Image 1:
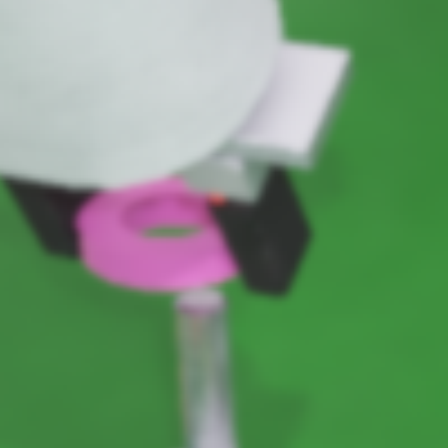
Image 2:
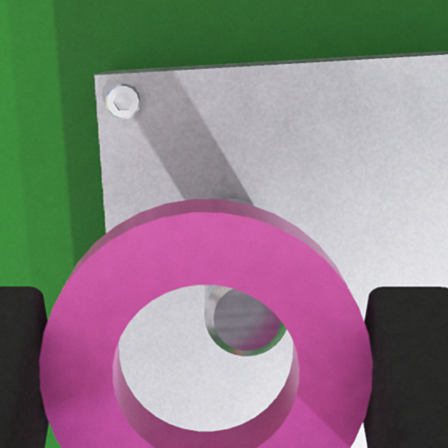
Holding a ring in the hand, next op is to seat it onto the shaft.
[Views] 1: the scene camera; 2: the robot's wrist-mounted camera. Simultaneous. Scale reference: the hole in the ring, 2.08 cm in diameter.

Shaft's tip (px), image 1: (201, 298)
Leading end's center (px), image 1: (173, 247)
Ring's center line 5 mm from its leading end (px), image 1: (171, 225)
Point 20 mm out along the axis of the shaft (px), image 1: (195, 207)
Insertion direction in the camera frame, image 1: [-0.02, 0.82, 0.58]
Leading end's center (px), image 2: (205, 349)
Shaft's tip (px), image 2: (247, 318)
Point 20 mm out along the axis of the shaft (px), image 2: (256, 376)
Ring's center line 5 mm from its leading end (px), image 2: (205, 366)
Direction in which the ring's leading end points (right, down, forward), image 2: [0.00, -0.16, 0.99]
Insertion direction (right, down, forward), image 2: [0.00, -0.12, 0.99]
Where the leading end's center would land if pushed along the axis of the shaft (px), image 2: (205, 321)
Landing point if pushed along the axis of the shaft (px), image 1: (176, 294)
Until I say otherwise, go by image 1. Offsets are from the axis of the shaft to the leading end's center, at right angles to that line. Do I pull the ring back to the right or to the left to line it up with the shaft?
right
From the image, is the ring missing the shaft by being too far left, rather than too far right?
Yes
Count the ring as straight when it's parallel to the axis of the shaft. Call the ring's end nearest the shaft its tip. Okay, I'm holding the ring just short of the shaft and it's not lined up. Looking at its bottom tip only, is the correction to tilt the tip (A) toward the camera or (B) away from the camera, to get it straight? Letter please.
A
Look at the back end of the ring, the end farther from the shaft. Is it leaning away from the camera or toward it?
Toward it
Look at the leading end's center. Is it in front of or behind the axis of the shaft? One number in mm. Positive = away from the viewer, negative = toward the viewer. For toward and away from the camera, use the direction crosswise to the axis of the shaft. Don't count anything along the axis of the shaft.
2
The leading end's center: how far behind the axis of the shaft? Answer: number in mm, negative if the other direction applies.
2
